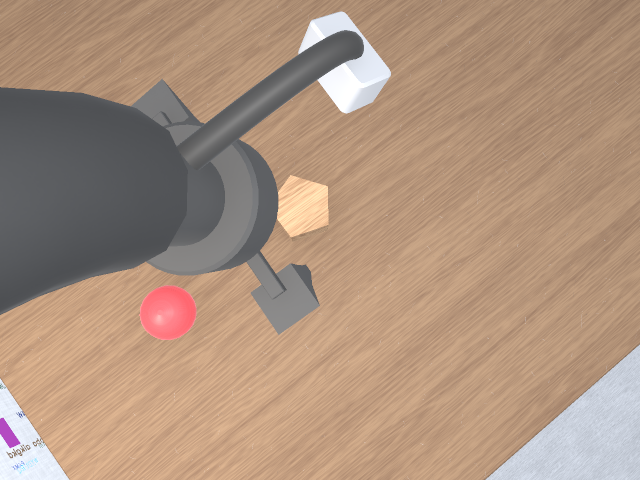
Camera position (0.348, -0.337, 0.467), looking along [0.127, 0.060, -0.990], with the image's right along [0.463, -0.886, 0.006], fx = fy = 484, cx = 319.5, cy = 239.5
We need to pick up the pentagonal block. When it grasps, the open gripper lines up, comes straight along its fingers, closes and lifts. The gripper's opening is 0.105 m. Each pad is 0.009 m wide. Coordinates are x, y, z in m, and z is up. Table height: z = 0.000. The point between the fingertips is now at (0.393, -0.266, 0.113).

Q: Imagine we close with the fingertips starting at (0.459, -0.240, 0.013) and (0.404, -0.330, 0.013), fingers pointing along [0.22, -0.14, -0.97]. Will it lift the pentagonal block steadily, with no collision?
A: Yes.
